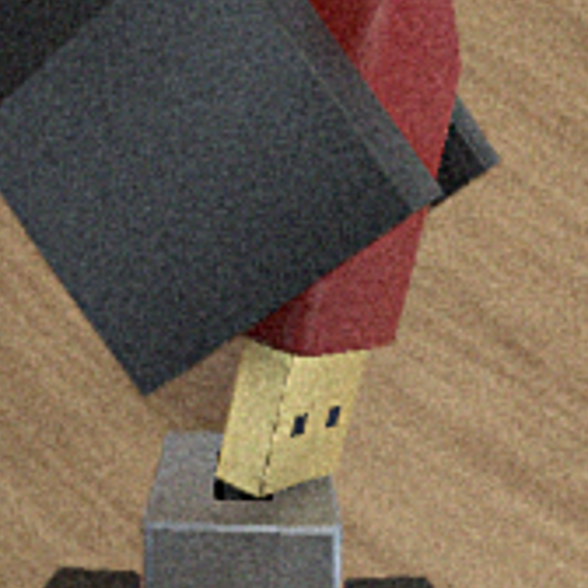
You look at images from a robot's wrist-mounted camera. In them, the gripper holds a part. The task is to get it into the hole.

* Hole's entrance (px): [243, 474]
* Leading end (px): [278, 475]
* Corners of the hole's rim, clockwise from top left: [218, 449], [270, 451], [272, 501], [212, 499]
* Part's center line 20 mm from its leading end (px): [335, 240]
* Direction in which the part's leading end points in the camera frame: [-0.24, 0.97, 0.04]
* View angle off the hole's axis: 69°
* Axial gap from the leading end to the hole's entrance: 1 mm
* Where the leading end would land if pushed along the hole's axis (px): [277, 489]
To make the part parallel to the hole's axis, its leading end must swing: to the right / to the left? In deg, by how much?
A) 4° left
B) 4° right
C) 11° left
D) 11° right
D
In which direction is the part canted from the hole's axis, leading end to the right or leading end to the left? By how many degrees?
11° left
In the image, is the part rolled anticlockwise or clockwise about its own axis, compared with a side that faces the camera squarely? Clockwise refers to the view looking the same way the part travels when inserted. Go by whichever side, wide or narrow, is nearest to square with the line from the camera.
Clockwise
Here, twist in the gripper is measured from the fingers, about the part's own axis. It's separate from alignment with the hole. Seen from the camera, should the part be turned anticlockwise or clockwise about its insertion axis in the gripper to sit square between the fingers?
Anticlockwise
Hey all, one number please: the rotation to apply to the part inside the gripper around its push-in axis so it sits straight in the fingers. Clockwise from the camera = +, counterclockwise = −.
-14°
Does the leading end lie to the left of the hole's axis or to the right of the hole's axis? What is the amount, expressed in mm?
3 mm right
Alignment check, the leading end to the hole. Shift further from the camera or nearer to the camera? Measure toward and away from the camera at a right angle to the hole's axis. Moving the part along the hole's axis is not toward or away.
Further
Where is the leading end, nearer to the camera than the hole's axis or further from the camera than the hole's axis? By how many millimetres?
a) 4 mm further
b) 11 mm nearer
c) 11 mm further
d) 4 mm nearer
d
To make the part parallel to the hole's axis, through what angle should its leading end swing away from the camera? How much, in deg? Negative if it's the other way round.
0
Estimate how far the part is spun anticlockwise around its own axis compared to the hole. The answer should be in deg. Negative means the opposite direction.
-35
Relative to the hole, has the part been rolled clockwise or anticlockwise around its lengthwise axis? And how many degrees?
35° clockwise
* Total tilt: 11°
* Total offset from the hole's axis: 5 mm
